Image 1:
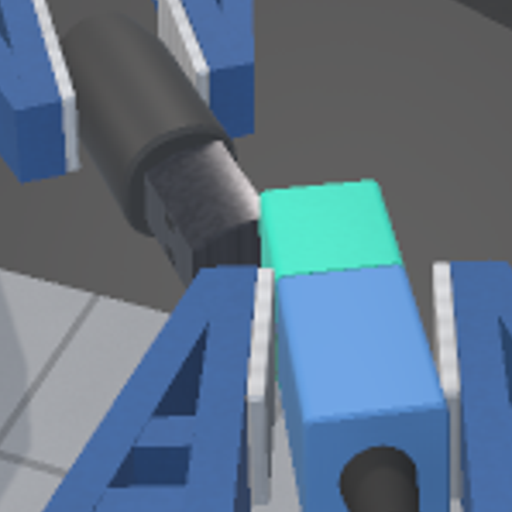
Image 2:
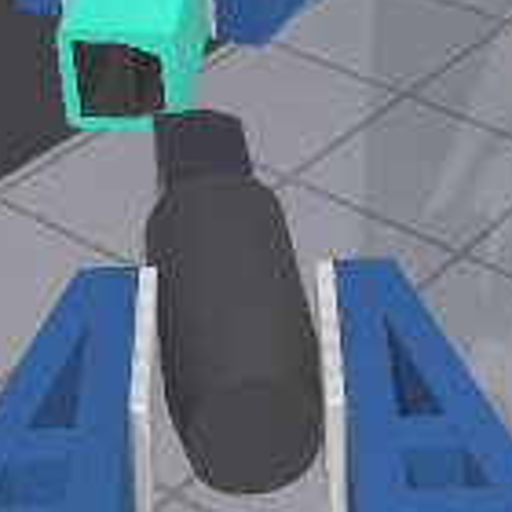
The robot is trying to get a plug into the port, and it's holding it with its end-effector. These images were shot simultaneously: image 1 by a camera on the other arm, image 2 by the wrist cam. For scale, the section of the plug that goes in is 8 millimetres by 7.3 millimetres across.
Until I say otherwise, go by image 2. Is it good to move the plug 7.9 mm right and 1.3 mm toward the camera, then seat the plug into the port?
No. That move goes the wrong way. Swing the plug's back end 14 degrees left and 14 degrees away from the camera, pivoting on its leading end. Move the plug 7.9 mm left and 1.3 mm toward the camera. Then push it straight in.
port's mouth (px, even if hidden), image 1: (320, 243)
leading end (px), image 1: (233, 265)
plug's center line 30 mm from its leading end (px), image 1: (116, 80)
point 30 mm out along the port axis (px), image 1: (281, 83)
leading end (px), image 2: (197, 149)
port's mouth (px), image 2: (119, 81)
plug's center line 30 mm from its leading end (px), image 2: (245, 389)
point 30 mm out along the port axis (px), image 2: (30, 359)
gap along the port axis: 3.8 mm
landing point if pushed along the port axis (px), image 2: (205, 118)
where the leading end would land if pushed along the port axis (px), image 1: (237, 289)
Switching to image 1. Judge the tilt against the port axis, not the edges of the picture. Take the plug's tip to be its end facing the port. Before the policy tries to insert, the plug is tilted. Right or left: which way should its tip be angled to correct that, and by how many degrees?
Left, 16 degrees
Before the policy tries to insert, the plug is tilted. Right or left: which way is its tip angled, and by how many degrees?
Right, 16 degrees
